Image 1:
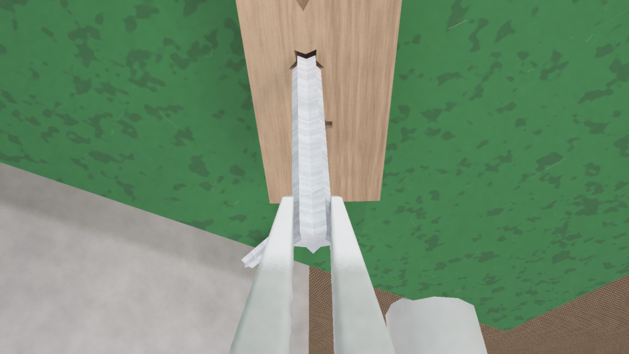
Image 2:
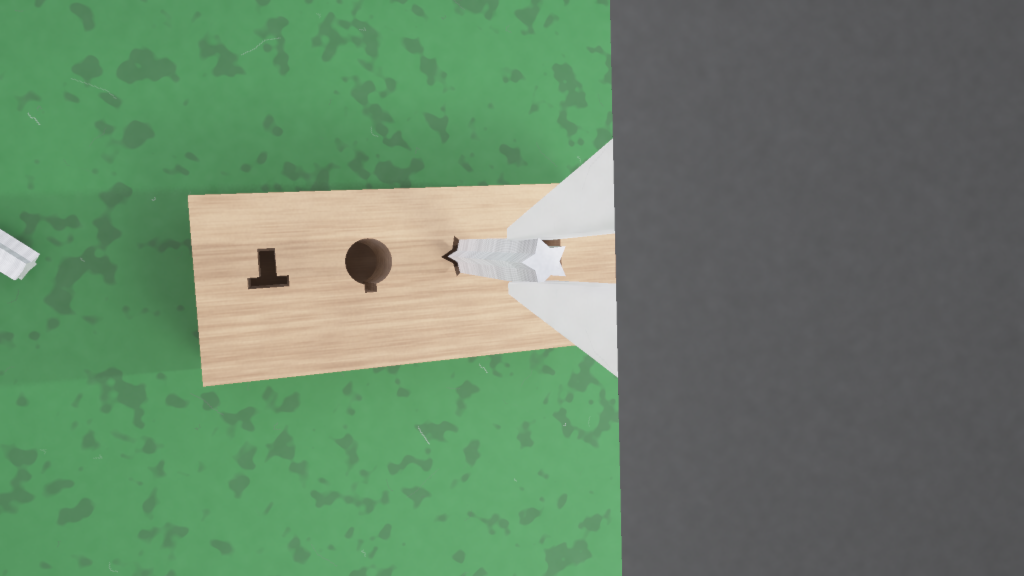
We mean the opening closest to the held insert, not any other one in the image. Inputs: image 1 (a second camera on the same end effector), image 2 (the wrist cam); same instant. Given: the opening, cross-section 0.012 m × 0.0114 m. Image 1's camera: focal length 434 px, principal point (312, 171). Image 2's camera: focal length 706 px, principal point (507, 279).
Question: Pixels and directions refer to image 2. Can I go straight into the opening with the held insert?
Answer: No. Twist the held insert 2° anticlockwise, as seen from its tail end. Then slide it straight in.
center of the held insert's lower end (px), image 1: (306, 66)
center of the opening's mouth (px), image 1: (306, 63)
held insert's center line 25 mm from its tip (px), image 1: (308, 115)
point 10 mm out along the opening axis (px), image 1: (305, 80)
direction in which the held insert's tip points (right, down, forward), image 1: [-0.03, -0.74, 0.68]
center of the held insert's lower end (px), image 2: (465, 255)
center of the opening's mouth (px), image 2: (461, 255)
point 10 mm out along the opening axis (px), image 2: (471, 255)
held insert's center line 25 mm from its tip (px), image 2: (487, 257)
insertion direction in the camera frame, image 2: [-0.32, -0.02, 0.95]
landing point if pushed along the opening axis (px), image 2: (462, 256)
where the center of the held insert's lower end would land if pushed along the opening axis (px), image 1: (306, 62)
